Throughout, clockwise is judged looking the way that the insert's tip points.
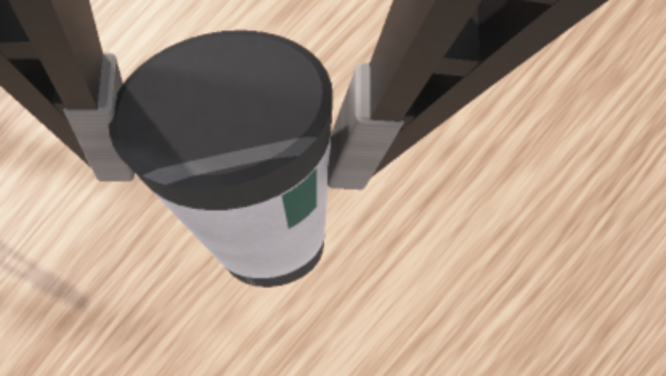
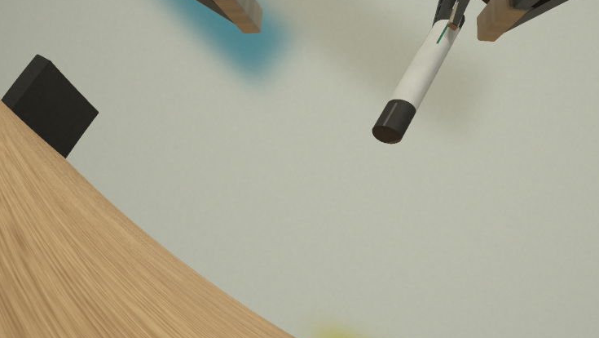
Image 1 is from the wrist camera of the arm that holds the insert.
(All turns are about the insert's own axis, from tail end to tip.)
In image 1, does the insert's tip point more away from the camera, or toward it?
away

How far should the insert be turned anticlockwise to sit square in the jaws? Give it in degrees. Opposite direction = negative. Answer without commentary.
-13
